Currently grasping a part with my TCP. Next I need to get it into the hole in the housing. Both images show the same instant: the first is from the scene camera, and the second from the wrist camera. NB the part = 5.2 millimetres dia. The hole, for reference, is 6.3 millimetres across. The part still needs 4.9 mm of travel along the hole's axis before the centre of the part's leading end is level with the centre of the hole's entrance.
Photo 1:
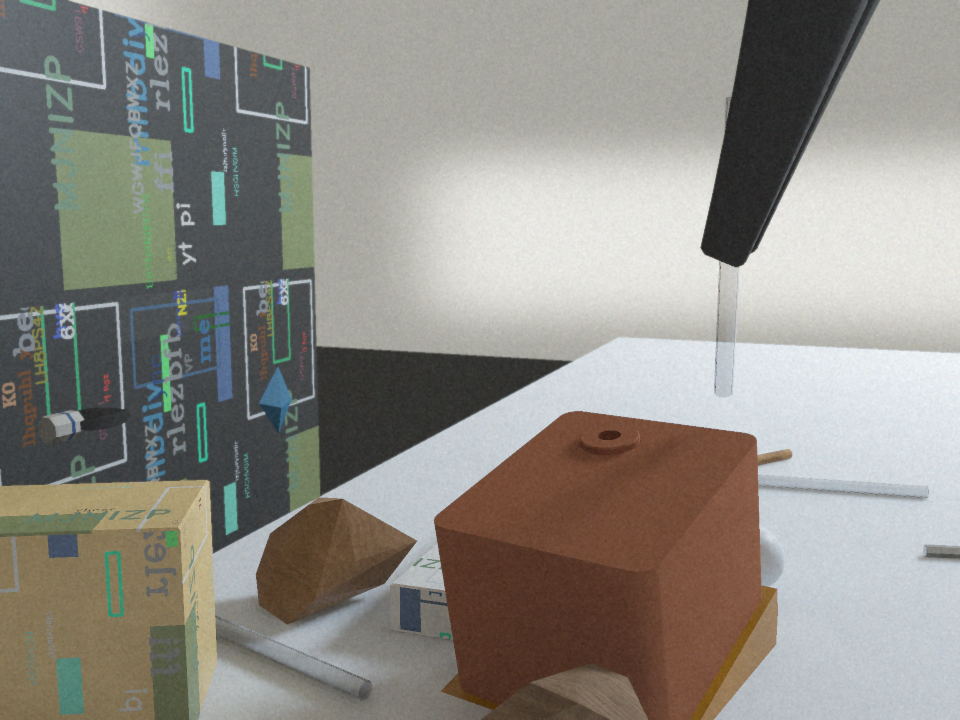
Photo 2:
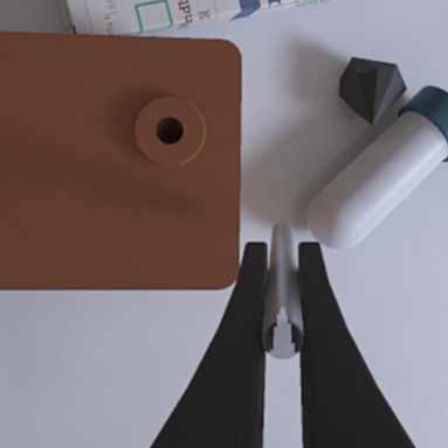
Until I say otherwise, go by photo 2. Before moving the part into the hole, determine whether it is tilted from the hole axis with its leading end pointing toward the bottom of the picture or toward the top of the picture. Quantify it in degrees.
up, 7°

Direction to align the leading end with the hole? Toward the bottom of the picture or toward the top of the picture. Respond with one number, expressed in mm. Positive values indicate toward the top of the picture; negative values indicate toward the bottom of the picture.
+23

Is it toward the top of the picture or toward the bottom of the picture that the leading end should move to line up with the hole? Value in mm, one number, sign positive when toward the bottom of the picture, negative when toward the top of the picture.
-23
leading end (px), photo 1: (723, 392)
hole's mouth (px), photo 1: (609, 435)
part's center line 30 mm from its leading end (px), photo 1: (728, 294)
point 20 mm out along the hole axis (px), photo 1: (603, 366)
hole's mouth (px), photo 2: (169, 130)
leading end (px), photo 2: (282, 233)
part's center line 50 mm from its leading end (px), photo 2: (282, 282)
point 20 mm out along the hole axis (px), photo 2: (167, 122)
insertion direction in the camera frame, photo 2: [-0.11, 0.03, 0.99]
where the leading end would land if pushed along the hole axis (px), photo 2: (280, 232)
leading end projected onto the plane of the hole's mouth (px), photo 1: (724, 408)

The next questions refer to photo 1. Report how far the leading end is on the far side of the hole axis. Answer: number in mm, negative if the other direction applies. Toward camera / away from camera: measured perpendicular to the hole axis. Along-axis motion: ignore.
+14
